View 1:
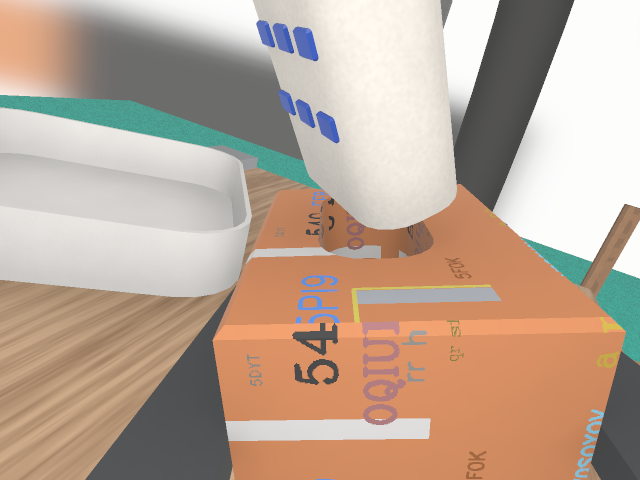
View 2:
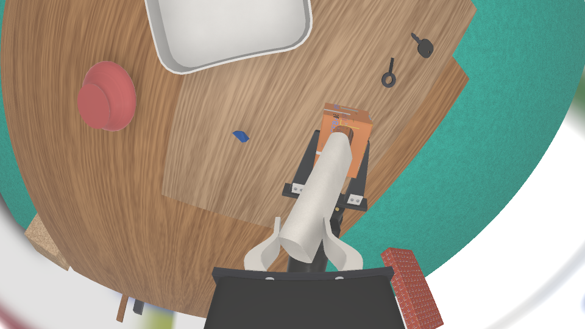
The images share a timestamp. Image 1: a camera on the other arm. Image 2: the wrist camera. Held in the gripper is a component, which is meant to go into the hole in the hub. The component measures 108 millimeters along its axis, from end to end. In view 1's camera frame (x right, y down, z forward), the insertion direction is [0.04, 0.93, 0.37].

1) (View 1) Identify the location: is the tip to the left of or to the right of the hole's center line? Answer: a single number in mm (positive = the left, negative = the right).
-0.6
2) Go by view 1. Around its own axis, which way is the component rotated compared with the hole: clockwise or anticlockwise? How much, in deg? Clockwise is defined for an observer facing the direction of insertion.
anticlockwise, 23°
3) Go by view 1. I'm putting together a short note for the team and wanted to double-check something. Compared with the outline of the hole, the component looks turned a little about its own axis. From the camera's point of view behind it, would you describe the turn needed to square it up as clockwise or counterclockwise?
Clockwise
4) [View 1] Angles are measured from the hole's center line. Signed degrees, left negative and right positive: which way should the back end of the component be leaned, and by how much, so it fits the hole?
+11°
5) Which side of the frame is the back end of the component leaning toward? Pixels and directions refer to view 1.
Left
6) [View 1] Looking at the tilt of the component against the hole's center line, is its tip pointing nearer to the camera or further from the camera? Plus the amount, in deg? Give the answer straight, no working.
further, 16°
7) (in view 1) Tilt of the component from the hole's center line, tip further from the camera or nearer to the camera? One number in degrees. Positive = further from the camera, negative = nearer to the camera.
+16
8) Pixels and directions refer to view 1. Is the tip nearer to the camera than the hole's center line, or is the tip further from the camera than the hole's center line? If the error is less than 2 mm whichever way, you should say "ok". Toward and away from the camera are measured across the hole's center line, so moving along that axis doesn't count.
ok
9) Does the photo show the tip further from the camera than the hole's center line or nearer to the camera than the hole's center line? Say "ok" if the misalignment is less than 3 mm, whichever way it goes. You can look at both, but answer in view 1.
ok
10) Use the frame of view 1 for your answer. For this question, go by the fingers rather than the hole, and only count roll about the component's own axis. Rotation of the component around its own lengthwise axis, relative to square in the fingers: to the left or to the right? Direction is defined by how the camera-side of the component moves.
right
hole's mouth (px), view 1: (370, 219)
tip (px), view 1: (373, 178)
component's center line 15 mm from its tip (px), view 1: (357, 104)
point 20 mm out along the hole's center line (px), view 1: (370, 116)
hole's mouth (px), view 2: (340, 143)
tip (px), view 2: (341, 147)
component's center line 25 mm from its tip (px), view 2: (333, 166)
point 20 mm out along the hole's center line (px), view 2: (340, 153)
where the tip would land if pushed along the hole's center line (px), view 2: (341, 143)
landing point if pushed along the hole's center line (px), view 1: (372, 219)
